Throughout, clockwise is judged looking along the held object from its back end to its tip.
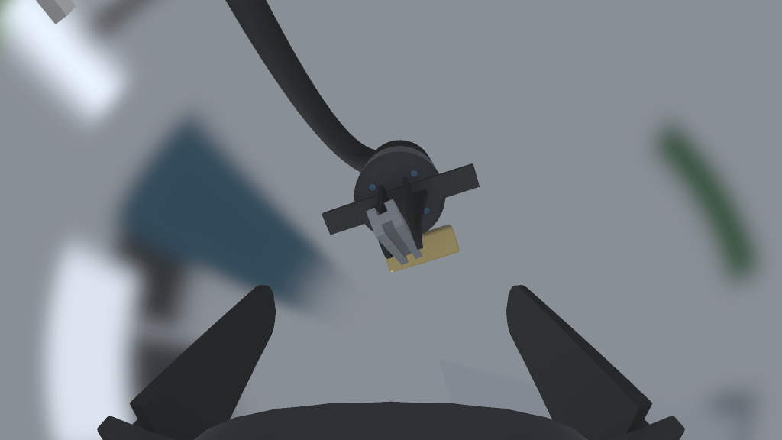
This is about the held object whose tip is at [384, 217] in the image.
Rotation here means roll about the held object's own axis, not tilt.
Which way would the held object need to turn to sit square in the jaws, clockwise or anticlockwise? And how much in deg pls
Anticlockwise, 8°
